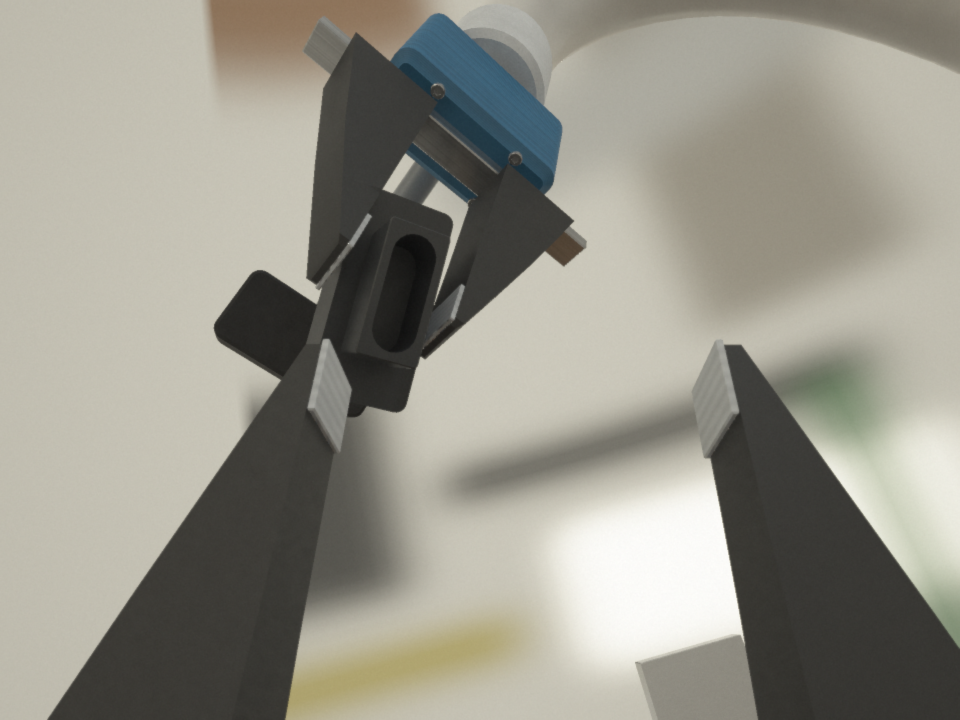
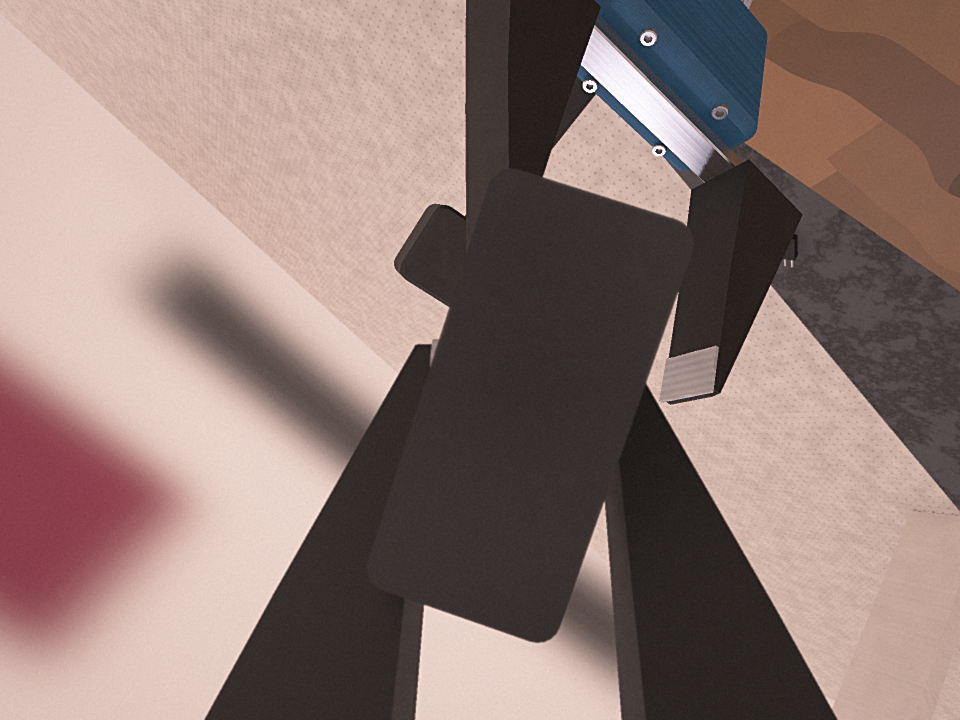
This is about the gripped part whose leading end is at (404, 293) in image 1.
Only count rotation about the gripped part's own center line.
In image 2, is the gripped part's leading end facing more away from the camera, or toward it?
away
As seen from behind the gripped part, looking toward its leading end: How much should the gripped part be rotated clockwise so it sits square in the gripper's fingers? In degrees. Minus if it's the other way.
-18.2
